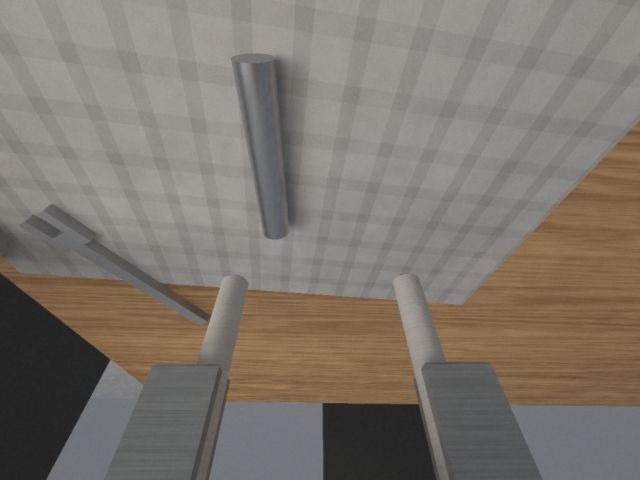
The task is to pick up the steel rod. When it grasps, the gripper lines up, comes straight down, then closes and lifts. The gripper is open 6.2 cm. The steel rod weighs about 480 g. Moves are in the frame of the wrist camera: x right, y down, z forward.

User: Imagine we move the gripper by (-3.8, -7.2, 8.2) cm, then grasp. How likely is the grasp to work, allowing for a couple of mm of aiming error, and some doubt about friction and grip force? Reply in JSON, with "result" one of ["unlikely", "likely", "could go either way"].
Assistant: {"result": "could go either way"}
